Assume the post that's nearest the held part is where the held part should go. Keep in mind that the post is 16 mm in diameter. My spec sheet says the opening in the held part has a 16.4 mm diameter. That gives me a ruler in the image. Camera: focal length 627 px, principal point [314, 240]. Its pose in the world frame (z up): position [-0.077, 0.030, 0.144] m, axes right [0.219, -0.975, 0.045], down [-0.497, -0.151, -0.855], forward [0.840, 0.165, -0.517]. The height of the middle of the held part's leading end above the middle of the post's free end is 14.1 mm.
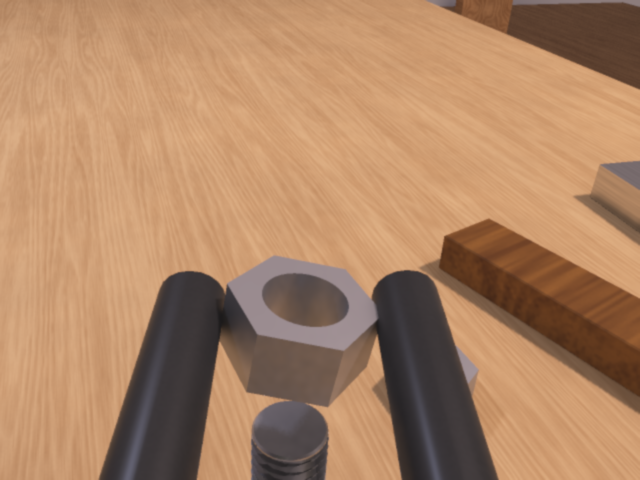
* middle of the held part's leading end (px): [292, 354]
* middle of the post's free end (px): [290, 427]
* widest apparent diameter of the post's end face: 72 px
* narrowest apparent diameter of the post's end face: 56 px
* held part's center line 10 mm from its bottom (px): [302, 313]
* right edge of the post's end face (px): [326, 428]
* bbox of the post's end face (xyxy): [253, 400, 326, 456]
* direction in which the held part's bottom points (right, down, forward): [-0.19, 0.85, 0.50]
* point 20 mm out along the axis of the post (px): [292, 351]
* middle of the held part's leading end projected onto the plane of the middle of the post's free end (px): [290, 405]
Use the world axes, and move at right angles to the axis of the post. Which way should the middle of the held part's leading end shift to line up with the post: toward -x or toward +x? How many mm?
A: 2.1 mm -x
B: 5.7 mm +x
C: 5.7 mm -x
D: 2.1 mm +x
C
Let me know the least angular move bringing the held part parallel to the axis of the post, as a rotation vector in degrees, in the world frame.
[-8, -3, 0]
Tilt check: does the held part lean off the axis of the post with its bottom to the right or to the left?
left
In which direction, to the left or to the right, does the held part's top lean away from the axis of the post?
right
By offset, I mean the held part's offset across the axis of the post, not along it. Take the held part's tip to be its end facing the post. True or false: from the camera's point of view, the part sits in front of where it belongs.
False
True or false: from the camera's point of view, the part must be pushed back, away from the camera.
False
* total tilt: 9°
